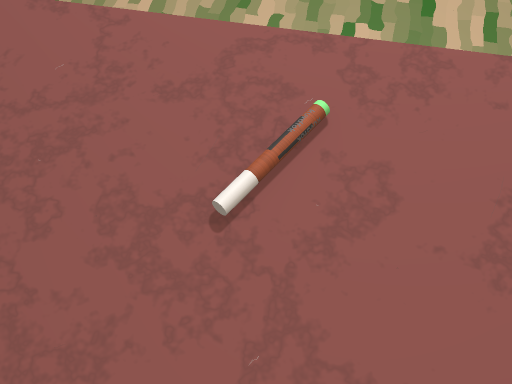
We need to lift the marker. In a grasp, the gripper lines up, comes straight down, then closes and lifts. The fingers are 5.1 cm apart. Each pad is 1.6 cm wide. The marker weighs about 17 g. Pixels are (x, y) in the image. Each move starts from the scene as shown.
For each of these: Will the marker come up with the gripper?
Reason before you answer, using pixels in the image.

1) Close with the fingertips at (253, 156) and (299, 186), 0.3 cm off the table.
Way in: clear.
The fingers overlap it by 1.3 cm from their tips.
Width at the pads: 1.7 cm
Once gripped, the pads press on it head-on.
Weight: about 17 g
Center of mass: (273, 155), 0.9 cm horizontally from the middle of where it's gripped
The pads can hold that.
Answer: Yes

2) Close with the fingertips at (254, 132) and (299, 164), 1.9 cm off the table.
Way in: clear.
Between the pads: nothing. They close 0.3 cm short of it.
Answer: No

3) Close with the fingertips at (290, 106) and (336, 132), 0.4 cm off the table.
Way in: clear.
The fingers overlap it by 1.2 cm from their tips.
Width at the pads: 1.6 cm
Once gripped, the pads press on it head-on.
Weight: about 17 g
Center of mass: (273, 155), 5.6 cm horizontally from the middle of where it's gripped
The pads can hold that.
Answer: Yes

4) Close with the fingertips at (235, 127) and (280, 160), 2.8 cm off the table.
Way in: clear.
Between the pads: nothing. They close 1.2 cm short of it.
Answer: No

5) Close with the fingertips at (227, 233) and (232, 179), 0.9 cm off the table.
Way in: a finger hits the marker at (240, 176).
Answer: No

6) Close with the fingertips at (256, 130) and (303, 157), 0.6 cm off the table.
Way in: clear.
The fingers overlap it by 1.0 cm from their tips.
Width at the pads: 1.5 cm
Once gripped, the pads press on it head-on.
Weight: about 17 g
Center of mass: (273, 155), 1.4 cm horizontally from the middle of where it's gripped
The pads can hold that.
Answer: Yes

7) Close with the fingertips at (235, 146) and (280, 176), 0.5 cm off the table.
Way in: clear.
The fingers overlap it by 1.1 cm from their tips.
Width at the pads: 1.6 cm
Once gripped, the pads press on it head-on.
Weight: about 17 g
Center of mass: (273, 155), 1.2 cm horizontally from the middle of where it's gripped
The pads can hold that.
Answer: Yes

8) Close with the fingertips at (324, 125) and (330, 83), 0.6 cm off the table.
Way in: a finger hits the marker at (316, 121).
Answer: No
